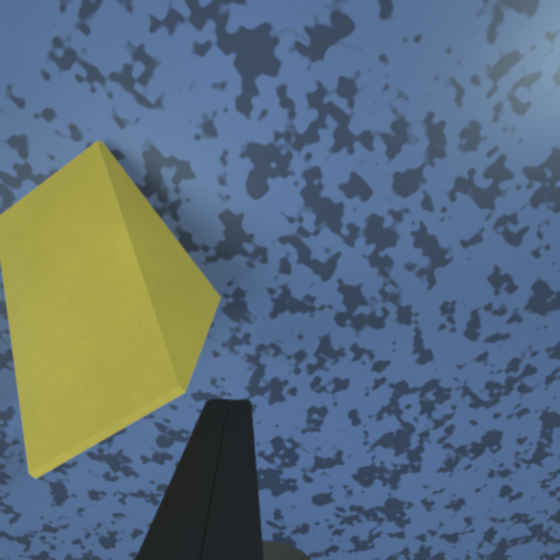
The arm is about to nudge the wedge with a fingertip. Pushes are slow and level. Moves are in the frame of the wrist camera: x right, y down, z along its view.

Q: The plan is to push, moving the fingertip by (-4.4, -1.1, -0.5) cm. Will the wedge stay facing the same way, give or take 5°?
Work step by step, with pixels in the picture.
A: The push goes from (229, 403) to (71, 373).
In the picture, it goes mostly left.
The center of mass is at (111, 300). Projected to the push's height, it's at (98, 311).
The push's line passes below the center of mass.
Pushing left, below the center of mass, turns it clockwise.
Answer: No

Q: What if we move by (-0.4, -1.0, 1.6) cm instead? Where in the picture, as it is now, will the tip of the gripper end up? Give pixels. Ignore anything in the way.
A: (224, 358)

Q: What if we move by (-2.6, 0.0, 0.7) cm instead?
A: (153, 395)
